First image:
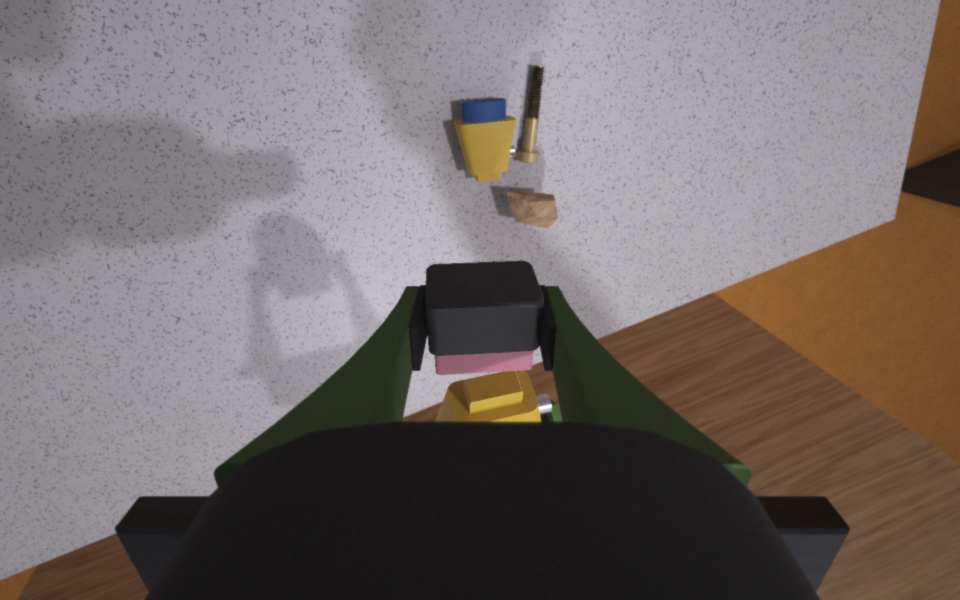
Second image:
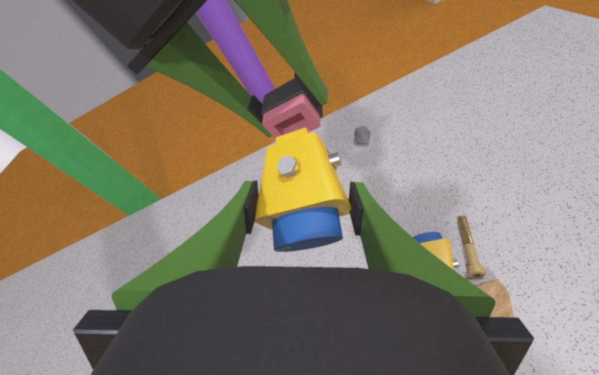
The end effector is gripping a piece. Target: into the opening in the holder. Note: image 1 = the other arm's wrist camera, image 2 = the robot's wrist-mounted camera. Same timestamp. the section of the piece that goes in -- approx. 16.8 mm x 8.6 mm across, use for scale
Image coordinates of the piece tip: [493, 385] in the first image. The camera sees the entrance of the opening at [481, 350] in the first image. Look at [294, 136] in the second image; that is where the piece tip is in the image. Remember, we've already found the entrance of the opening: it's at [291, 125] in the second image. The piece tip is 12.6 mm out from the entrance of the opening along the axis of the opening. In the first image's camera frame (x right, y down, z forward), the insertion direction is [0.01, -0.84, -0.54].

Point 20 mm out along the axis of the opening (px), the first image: [481, 398]
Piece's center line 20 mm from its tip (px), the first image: [490, 416]
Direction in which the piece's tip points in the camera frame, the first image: [0.03, -0.68, -0.73]
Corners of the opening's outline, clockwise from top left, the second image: [273, 125], [300, 112], [309, 124], [283, 136]
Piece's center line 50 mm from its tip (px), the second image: [306, 232]
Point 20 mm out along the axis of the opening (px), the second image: [289, 151]
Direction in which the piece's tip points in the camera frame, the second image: [-0.12, -0.90, 0.43]
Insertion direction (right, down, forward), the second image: [0.02, -0.79, 0.61]
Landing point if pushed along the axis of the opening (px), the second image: [294, 120]
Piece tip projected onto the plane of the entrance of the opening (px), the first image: [494, 354]

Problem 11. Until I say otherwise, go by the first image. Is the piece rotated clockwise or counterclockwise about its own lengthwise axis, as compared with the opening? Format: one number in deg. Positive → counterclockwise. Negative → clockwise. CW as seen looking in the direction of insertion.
-10

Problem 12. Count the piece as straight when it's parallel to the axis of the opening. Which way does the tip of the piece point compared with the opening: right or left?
Right

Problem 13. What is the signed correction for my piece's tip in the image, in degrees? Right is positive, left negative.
-2°

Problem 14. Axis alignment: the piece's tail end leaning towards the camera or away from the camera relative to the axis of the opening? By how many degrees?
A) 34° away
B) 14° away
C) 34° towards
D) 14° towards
B

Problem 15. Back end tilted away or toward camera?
away

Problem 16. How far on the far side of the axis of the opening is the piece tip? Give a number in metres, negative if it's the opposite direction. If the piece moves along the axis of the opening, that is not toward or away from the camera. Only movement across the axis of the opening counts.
-0.0015

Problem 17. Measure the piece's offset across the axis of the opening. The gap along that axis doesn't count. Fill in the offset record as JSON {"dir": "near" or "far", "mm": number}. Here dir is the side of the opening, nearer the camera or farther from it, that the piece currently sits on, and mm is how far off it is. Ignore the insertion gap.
{"dir": "near", "mm": 1.5}

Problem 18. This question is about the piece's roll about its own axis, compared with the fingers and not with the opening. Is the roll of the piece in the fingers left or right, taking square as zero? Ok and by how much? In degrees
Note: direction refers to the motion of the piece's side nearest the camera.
Left, 22°

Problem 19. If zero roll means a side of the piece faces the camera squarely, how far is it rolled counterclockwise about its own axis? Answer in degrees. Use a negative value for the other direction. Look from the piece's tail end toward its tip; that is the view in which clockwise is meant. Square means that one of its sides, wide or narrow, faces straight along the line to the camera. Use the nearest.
-20

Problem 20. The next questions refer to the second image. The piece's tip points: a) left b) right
a

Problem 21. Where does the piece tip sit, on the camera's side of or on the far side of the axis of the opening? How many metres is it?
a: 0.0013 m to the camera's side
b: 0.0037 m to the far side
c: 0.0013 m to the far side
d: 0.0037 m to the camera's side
d

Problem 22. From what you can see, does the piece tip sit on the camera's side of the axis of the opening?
Yes
